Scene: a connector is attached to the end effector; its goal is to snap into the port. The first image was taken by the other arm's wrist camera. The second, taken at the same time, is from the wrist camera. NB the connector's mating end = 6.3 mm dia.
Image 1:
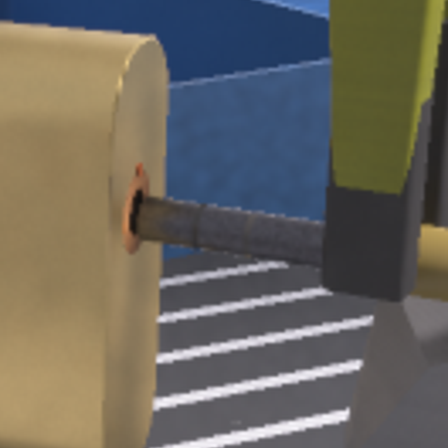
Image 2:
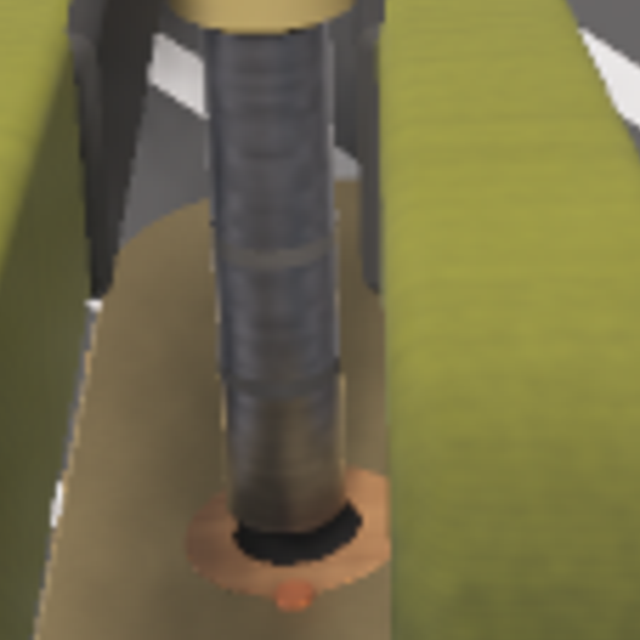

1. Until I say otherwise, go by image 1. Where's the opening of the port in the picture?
(136, 212)
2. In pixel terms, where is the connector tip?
(140, 217)
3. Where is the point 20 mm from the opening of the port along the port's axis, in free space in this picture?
(275, 230)
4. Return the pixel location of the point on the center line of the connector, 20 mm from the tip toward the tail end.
(274, 238)
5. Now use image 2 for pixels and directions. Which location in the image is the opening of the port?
(297, 528)
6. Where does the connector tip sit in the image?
(286, 513)
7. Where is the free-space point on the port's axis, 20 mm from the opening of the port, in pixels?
(243, 191)
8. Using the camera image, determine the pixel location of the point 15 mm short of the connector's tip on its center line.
(275, 264)
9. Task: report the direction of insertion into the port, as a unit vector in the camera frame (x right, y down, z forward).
[0.13, 0.93, 0.35]
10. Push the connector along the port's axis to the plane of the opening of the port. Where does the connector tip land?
(287, 519)
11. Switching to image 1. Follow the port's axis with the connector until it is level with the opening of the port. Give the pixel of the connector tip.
(137, 216)
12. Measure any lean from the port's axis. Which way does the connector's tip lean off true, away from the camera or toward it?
Away
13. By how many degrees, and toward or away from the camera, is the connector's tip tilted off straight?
6 degrees, away from the camera.
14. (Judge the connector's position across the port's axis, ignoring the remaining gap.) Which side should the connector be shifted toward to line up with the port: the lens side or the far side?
the lens side
